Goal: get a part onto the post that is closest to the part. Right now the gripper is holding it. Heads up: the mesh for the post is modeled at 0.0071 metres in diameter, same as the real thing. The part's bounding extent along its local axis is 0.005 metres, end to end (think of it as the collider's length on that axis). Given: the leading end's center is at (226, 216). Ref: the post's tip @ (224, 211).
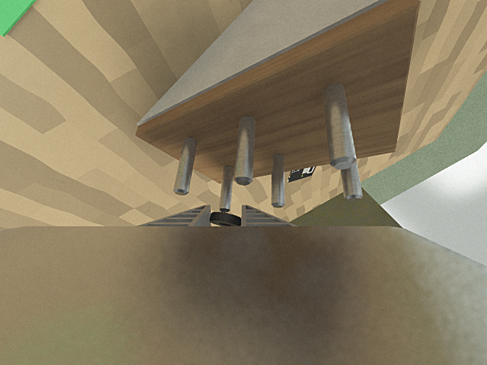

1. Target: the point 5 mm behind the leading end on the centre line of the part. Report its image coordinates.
(225, 224)

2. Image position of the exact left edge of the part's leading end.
(211, 213)

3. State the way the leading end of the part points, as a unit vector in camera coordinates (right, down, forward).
[0.18, -0.91, 0.37]

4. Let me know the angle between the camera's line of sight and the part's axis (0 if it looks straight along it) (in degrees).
79°

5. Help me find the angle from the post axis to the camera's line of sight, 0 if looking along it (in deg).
76°

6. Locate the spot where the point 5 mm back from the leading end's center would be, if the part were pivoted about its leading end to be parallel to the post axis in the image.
(226, 224)

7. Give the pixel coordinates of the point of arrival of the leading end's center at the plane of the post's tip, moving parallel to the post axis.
(227, 211)

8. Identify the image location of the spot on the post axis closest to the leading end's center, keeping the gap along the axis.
(223, 215)

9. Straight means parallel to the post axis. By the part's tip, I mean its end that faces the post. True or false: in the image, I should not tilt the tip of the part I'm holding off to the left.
False

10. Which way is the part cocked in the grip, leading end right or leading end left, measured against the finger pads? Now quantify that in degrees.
Unclear from this view: probably between 11° left and 17° right. I'd look again from closer, or from another side.

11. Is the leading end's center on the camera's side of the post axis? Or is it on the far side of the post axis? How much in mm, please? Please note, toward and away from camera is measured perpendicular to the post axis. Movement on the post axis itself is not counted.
Unclear from this view: somewhere between 9.0 mm to the camera's side and 2.0 mm to the far side. I'd look again from closer, or from another side.

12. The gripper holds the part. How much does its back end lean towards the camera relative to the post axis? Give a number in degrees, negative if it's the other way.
-1
